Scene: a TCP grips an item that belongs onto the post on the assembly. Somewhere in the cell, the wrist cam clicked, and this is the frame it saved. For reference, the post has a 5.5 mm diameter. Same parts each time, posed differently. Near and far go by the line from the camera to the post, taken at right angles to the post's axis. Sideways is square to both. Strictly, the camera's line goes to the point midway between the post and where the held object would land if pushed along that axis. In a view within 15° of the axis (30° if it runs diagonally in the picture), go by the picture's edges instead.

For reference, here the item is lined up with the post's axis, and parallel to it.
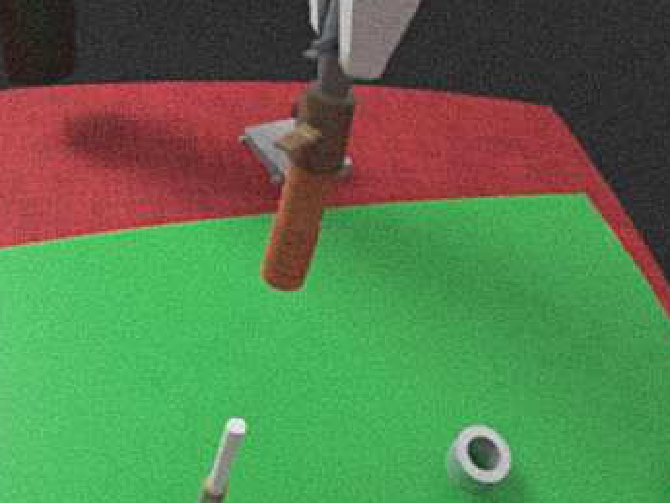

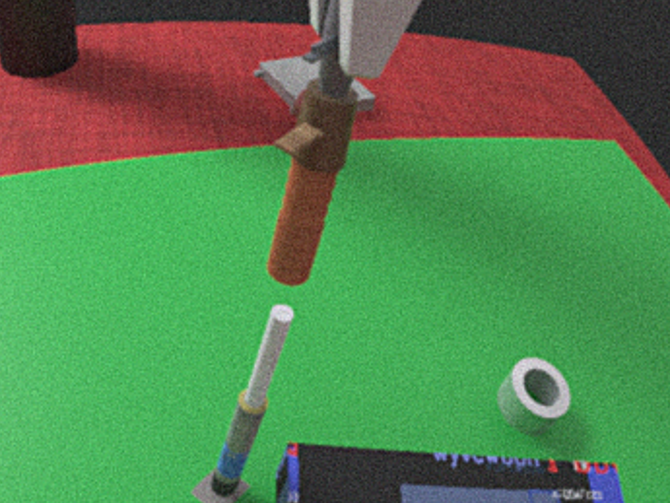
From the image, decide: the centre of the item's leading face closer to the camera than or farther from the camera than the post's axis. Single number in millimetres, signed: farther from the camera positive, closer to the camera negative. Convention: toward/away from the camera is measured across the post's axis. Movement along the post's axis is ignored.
0.6
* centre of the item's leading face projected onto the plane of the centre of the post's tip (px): [276, 308]

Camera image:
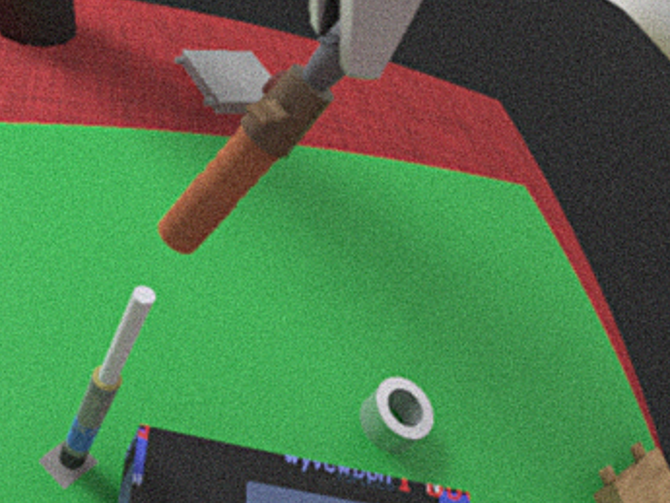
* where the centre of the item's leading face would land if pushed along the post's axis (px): [150, 296]

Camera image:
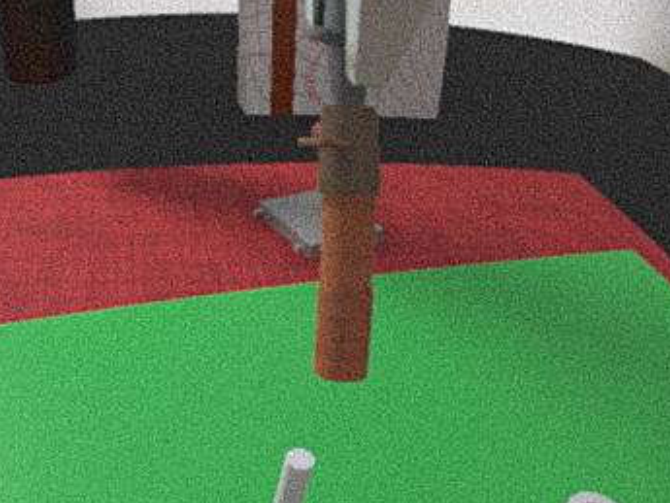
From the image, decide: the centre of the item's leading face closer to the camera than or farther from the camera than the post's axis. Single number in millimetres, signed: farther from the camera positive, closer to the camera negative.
9.5
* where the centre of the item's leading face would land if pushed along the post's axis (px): [324, 431]

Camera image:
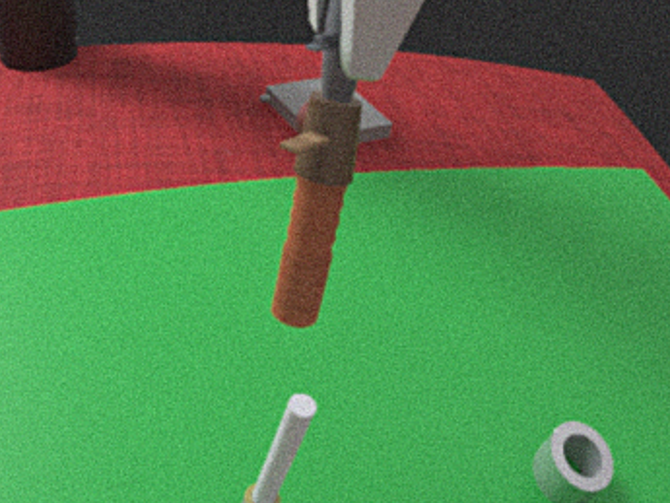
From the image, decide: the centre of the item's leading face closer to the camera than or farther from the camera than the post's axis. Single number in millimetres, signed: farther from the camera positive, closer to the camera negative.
21.6
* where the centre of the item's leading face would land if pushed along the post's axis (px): [292, 319]

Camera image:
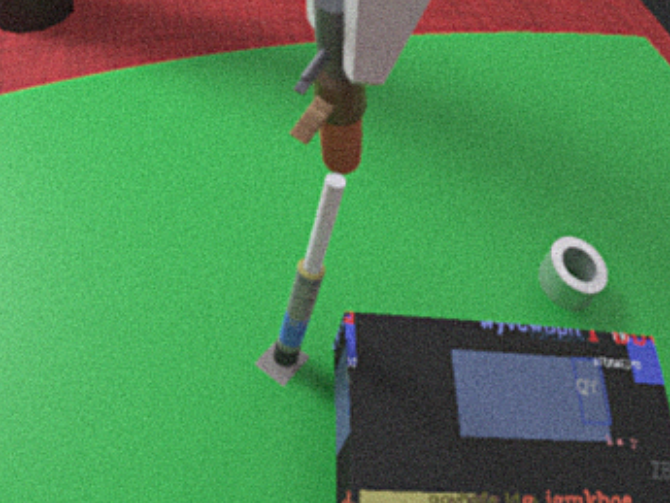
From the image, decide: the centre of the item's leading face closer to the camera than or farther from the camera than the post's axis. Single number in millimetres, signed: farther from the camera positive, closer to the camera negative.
0.2
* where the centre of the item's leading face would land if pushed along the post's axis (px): [335, 179]

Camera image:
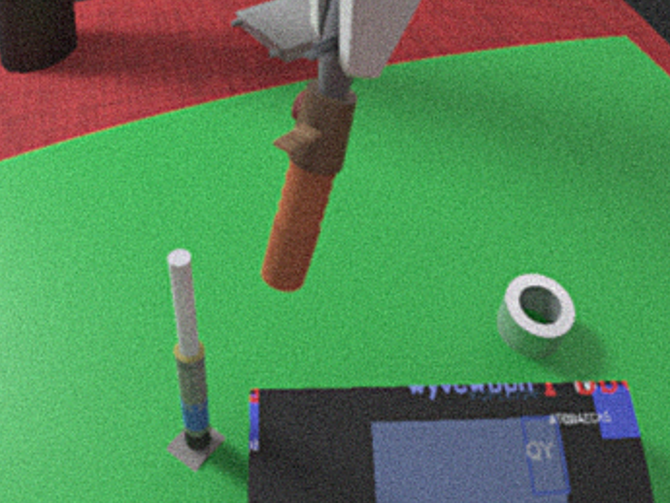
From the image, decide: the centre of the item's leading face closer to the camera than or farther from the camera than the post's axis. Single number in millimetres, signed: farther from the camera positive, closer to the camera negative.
-8.1
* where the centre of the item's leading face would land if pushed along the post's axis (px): [282, 280]

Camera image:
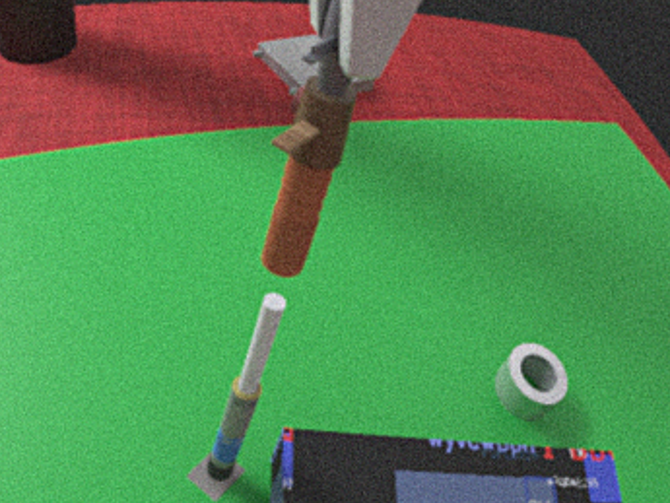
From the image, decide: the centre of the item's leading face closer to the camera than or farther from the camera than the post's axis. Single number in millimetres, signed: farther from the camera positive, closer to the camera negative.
2.0
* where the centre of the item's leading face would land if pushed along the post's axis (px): [272, 294]
